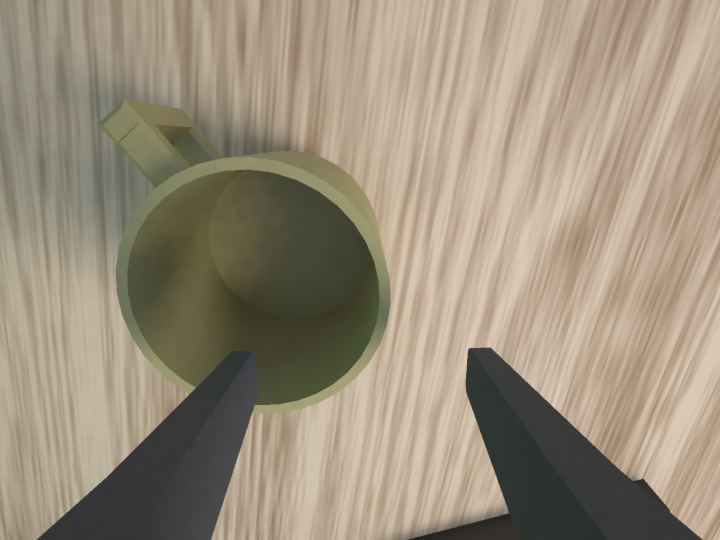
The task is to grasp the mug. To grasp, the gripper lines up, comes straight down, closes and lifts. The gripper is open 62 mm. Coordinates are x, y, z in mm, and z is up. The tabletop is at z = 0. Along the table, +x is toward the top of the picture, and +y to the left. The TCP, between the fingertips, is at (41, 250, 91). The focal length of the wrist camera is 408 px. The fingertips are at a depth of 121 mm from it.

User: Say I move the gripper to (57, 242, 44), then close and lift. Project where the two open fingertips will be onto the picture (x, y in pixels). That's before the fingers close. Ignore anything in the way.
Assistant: (300, 271) and (458, 269)

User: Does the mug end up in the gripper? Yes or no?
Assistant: Yes

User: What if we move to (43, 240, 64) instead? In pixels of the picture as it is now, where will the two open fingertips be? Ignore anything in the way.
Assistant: (301, 325) and (475, 322)

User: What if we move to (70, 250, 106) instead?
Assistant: (232, 297) and (492, 293)

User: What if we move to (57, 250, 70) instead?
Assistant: (268, 294) and (454, 291)

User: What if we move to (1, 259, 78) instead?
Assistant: (247, 448) and (422, 446)

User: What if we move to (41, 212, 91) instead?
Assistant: (385, 370) and (595, 367)

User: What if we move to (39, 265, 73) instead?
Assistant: (226, 348) and (408, 345)

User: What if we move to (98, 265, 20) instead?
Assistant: (250, 161) and (398, 158)
